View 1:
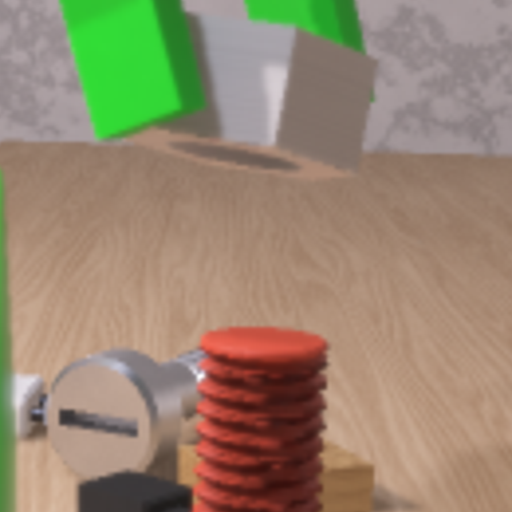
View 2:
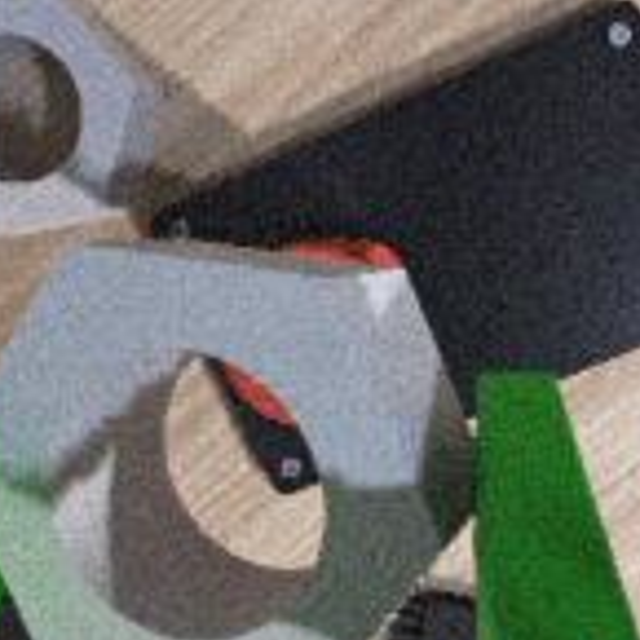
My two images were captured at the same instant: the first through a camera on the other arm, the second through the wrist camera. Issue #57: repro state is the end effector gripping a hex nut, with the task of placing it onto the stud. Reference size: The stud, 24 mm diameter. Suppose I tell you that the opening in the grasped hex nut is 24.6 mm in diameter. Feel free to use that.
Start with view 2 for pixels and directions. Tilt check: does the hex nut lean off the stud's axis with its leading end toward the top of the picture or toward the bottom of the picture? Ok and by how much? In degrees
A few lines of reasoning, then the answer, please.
Leading end at (277, 450)
20 mm back along its center line: (183, 498)
If it were straight, that would be at (242, 499)
The difference has a component of 0.4 px toward the bottom of the picture
At about 11.92 px/mm, that's 0.4 / 11.92 = 0.0 mm
Its rear end leans asin(0.0 / 20) = 0° that way
So: 0°

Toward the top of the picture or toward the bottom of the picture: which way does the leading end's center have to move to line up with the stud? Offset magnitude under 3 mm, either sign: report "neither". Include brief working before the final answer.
Leading end at (277, 450), stud at (307, 338)
Gap along the axis ≈ 31.9 mm
Pushed straight on, it lands at (313, 399)
Its miss has a component of 61.8 px toward the bottom of the picture
Scale that way ≈ 7.84 px/mm
Offset = 61.8 / 7.84 = 7.9 mm
So: Up

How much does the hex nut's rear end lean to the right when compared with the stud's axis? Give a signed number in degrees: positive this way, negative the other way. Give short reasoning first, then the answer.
Leading end at (277, 450)
20 mm back along its center line: (183, 498)
If it were straight, that would be at (242, 499)
The difference has a component of 60.0 px to the left
At about 12.28 px/mm, that's 60.0 / 12.28 = 4.9 mm
Its rear end leans asin(4.9 / 20) = 14° that way, so its leading end points to the right
So: -14
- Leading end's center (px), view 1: (234, 156)
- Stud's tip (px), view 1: (264, 338)
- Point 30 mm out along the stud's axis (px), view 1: (271, 170)
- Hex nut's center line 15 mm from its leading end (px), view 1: (250, 73)
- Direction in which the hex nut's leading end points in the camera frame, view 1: [-0.18, 0.98, 0.01]
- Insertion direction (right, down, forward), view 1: [-0.03, 0.98, 0.20]
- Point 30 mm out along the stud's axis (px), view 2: (271, 368)
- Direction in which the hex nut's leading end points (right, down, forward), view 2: [0.24, -0.23, 0.94]
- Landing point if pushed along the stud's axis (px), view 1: (227, 332)
